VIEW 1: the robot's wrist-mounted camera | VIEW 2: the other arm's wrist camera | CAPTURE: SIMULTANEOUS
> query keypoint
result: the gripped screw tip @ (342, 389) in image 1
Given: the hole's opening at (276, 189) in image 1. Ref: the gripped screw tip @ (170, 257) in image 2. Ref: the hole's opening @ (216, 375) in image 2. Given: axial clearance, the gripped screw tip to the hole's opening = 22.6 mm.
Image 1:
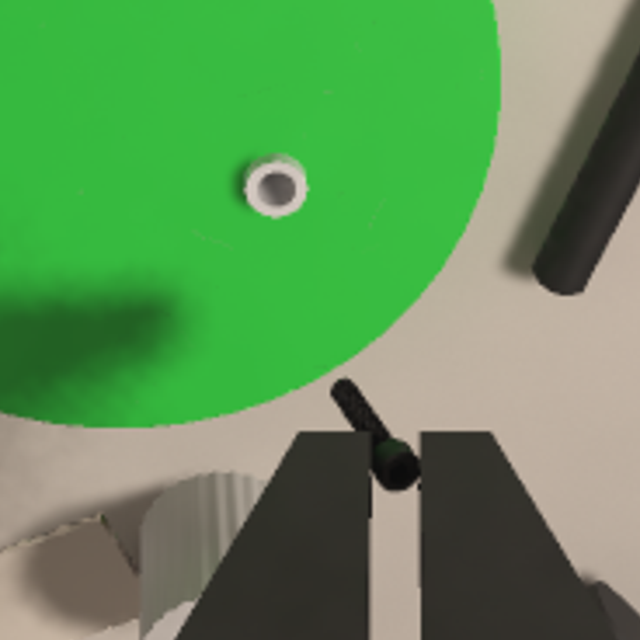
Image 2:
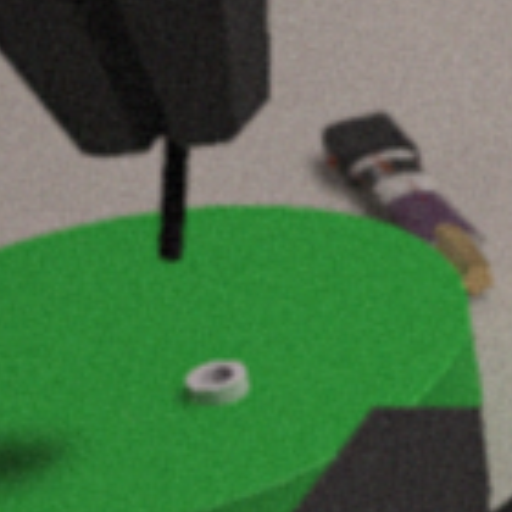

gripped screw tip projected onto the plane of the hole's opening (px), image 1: (323, 280)
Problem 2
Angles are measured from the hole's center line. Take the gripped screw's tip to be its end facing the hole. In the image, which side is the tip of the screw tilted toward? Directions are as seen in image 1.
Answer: Left
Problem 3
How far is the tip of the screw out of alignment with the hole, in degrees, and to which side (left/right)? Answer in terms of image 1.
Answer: 13 degrees, left
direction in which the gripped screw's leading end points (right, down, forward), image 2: [-0.16, 0.90, 0.41]
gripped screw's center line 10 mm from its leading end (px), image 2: (174, 175)
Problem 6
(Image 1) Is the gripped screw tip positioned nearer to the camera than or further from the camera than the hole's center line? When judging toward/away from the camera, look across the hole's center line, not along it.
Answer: further
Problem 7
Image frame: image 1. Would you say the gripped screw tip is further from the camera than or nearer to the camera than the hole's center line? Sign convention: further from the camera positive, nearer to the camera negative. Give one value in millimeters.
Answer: 13.2
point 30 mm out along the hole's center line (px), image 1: (296, 332)
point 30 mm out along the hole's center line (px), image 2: (166, 150)
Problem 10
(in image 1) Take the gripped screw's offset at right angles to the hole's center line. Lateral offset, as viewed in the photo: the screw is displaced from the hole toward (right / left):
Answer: Right
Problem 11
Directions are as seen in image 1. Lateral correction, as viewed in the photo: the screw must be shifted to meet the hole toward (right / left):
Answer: Left
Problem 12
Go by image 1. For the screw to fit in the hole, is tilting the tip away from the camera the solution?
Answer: No
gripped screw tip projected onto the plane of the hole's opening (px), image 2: (209, 431)
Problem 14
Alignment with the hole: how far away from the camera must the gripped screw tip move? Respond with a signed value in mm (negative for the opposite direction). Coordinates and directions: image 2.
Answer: 13.6
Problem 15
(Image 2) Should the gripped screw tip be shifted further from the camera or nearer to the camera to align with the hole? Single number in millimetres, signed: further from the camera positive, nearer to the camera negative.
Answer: 13.6
